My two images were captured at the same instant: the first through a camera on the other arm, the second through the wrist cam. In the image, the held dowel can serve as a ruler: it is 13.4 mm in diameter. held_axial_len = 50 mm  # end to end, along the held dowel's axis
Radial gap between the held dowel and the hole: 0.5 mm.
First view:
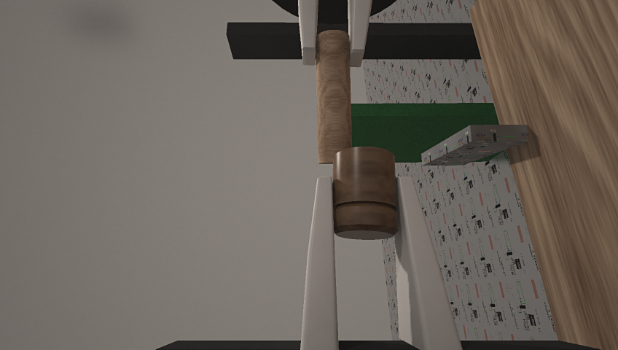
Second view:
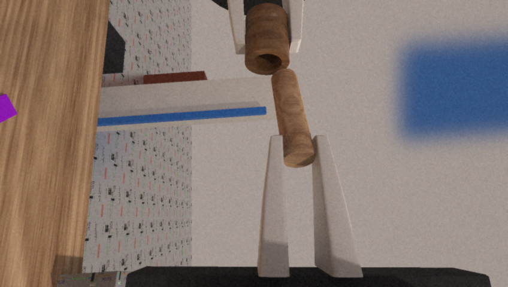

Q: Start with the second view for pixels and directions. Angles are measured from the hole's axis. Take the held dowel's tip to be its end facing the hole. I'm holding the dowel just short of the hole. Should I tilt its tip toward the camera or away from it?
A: Toward the camera.
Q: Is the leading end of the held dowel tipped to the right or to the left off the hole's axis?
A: left
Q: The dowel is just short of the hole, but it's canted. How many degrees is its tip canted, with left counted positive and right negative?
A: +6°
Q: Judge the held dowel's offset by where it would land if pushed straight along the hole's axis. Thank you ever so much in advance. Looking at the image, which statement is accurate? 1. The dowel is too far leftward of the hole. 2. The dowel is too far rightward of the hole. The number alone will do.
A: 2
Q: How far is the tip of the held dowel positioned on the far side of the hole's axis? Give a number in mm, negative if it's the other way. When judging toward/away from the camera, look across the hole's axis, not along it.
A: 11.4
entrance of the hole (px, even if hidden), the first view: (363, 159)
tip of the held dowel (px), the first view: (335, 163)
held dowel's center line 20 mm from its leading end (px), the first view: (334, 112)
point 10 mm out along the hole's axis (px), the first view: (363, 134)
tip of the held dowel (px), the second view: (283, 78)
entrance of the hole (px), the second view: (267, 63)
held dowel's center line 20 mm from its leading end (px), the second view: (289, 106)
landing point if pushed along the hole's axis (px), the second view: (283, 74)
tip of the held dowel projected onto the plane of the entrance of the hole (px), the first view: (335, 168)
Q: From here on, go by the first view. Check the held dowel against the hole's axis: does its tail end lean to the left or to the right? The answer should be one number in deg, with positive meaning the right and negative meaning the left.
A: -2
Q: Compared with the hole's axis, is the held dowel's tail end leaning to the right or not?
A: no
